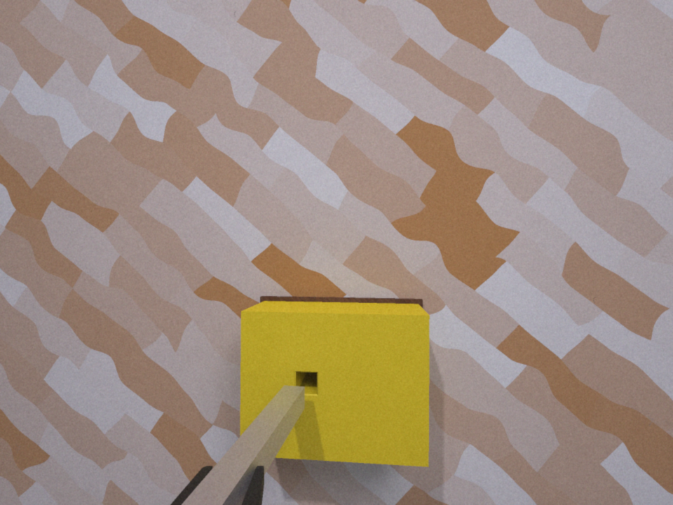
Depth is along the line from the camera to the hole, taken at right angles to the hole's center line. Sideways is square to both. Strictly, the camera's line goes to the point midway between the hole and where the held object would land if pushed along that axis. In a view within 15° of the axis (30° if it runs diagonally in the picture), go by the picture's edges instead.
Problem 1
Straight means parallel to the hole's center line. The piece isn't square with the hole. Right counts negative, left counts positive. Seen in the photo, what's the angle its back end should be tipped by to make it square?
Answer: -4°
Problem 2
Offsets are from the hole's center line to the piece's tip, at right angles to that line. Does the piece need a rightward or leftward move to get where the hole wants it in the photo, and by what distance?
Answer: Rightward, 2 mm
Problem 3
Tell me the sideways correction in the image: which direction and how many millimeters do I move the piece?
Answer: Right, 2 mm
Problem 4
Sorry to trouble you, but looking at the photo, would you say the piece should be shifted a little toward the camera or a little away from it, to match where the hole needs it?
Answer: toward
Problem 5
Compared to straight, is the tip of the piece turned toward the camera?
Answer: Yes
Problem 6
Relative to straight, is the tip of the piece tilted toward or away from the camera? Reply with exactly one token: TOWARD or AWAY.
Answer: TOWARD
